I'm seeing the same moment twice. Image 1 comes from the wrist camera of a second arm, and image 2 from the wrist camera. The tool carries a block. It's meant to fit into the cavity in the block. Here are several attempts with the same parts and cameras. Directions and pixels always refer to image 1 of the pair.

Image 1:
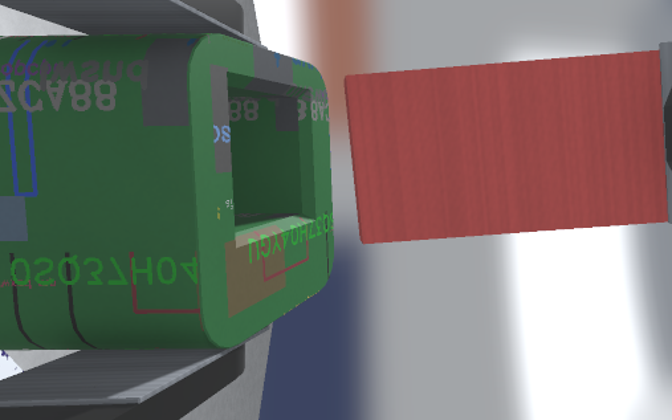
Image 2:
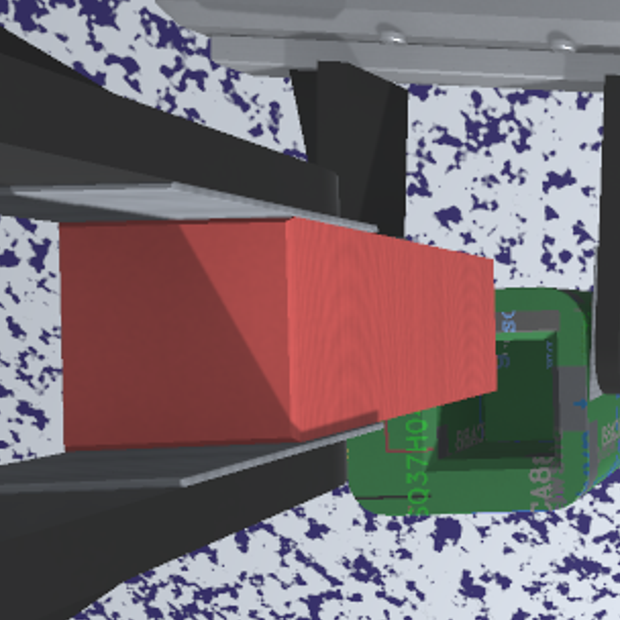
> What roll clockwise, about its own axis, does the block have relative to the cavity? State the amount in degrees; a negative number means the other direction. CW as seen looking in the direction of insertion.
0
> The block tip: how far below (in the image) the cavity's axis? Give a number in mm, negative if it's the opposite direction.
0.2
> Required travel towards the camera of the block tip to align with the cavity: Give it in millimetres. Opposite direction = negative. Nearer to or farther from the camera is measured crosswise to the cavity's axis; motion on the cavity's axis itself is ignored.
-15.3
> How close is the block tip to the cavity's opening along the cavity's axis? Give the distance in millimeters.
23.7 mm

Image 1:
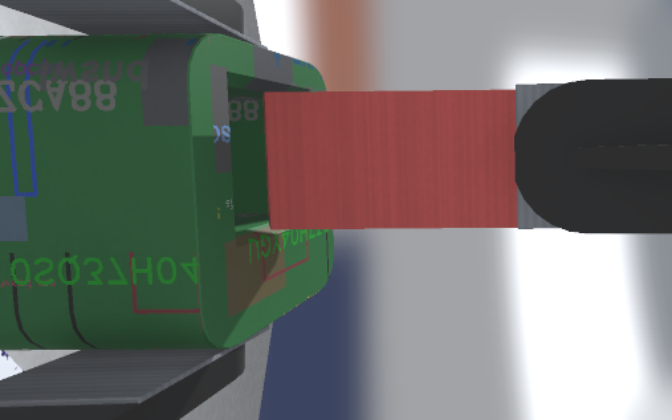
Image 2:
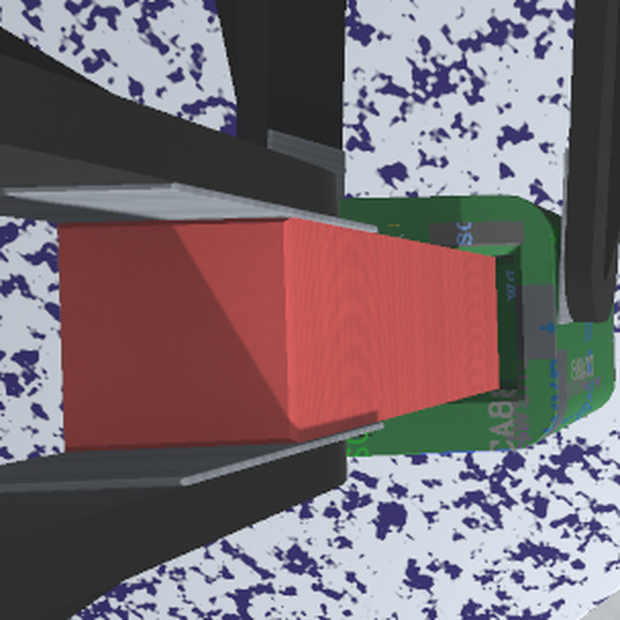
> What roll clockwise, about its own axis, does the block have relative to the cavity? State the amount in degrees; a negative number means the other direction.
0
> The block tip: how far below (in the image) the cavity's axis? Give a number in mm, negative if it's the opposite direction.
0.3
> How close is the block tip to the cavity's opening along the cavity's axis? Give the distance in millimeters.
3.6 mm

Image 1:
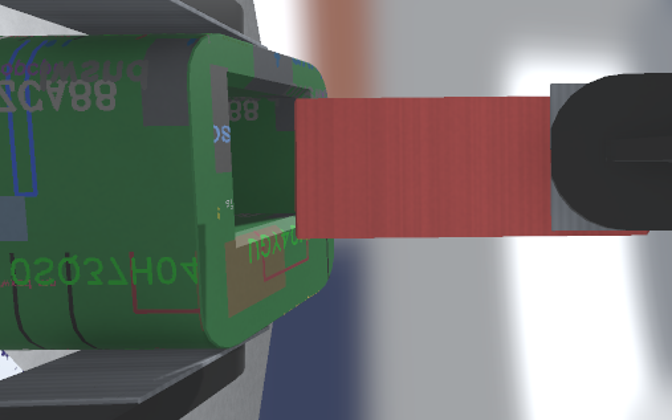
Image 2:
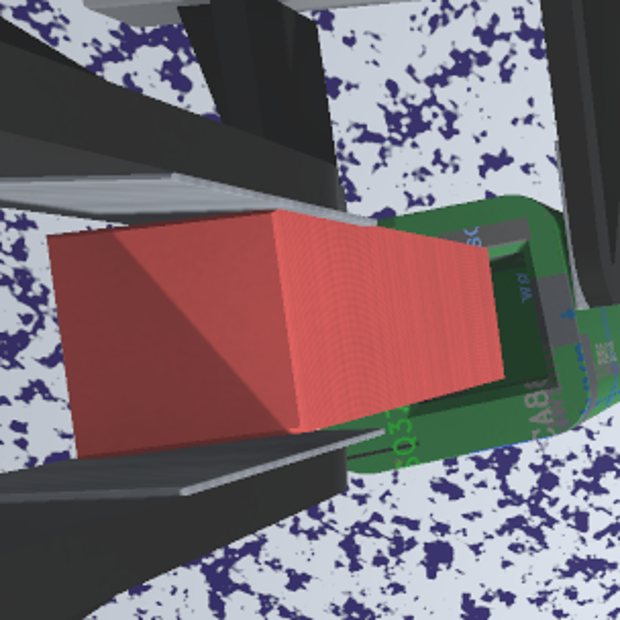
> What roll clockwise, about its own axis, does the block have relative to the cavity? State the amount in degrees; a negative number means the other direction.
4
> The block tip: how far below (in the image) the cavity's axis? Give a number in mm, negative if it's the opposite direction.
2.3
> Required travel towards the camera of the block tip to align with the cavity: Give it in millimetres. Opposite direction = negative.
-1.7
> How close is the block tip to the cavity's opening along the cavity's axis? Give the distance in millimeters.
9.1 mm

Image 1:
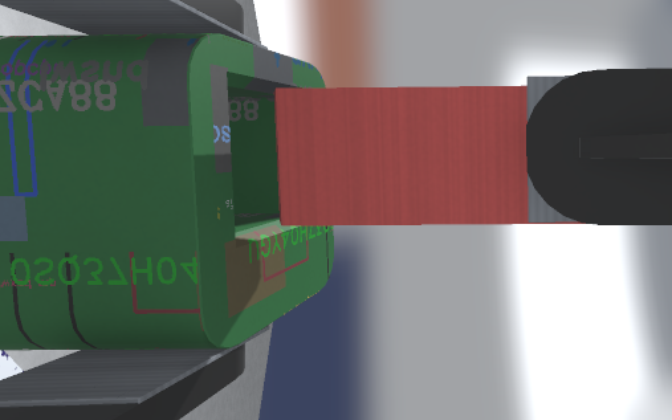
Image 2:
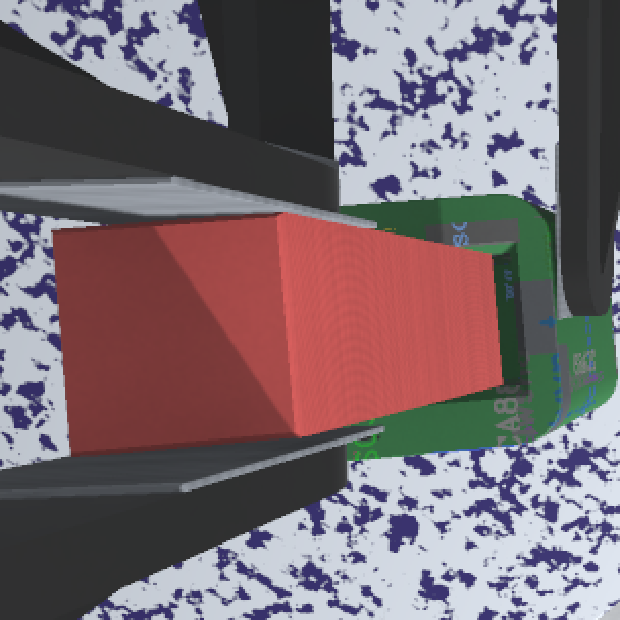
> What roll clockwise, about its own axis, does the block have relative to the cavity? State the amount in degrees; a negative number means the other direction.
0
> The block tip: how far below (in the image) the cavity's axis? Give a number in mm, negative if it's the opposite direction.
-0.3
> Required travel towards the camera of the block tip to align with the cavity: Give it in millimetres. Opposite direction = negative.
0.0
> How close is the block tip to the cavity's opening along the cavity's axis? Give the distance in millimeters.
5.4 mm

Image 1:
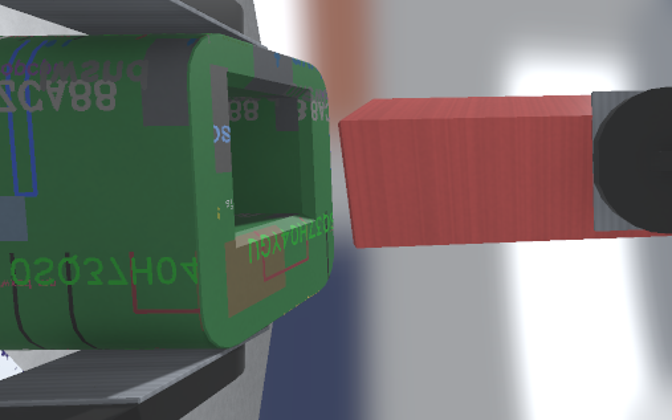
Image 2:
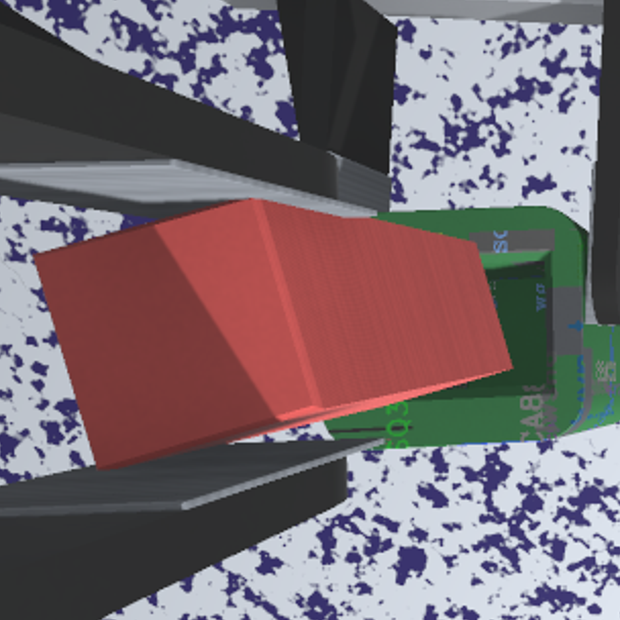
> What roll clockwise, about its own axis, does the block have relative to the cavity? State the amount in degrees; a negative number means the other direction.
-14
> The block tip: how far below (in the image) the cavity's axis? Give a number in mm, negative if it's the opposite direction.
2.0
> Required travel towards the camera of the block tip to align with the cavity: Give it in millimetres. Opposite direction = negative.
1.0
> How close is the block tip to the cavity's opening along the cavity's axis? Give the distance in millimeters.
15.1 mm

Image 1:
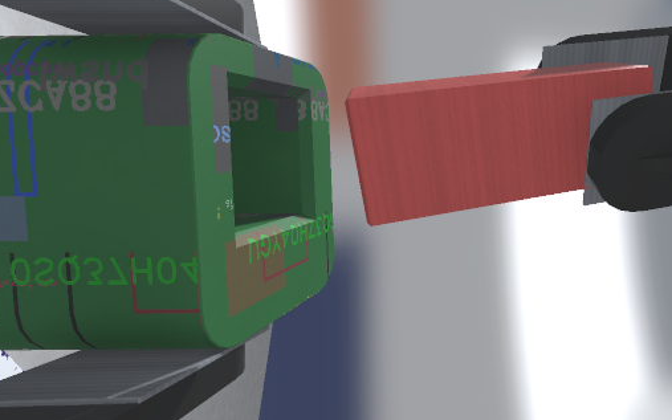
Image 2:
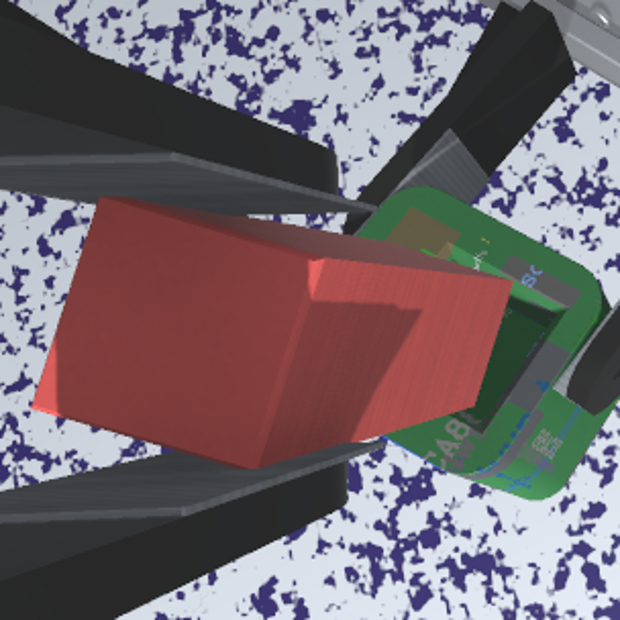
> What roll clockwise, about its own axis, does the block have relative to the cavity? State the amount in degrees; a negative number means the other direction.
-12
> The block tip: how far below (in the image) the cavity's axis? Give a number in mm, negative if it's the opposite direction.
-0.9
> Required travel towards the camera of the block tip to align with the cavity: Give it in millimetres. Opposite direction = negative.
2.3
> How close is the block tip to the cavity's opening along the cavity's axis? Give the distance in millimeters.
13.9 mm
